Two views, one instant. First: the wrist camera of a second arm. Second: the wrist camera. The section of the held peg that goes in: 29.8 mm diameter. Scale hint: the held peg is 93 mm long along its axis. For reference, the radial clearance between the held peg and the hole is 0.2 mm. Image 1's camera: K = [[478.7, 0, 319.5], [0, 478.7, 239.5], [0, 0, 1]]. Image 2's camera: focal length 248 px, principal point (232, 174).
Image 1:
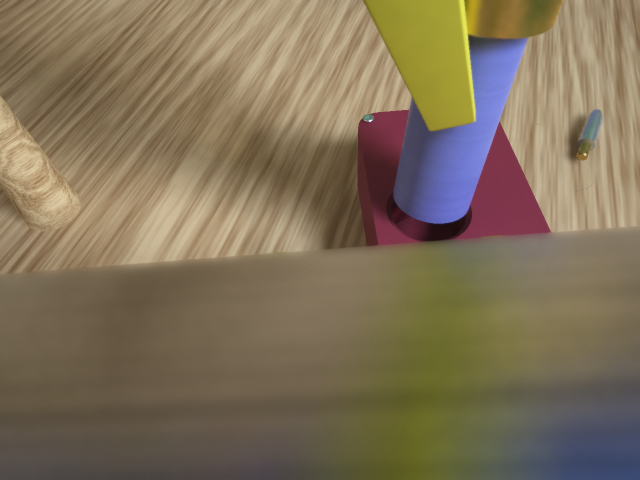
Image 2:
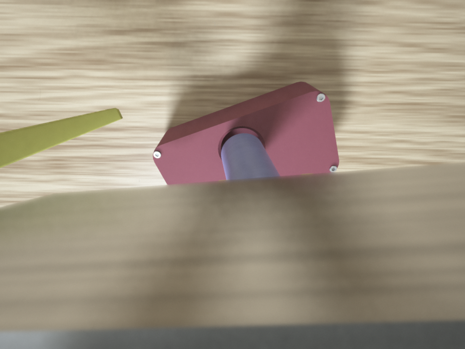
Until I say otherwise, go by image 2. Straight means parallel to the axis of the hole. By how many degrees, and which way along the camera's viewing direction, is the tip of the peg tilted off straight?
4.2° toward the camera
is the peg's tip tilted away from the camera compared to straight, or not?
no
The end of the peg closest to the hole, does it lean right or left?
It leans left.
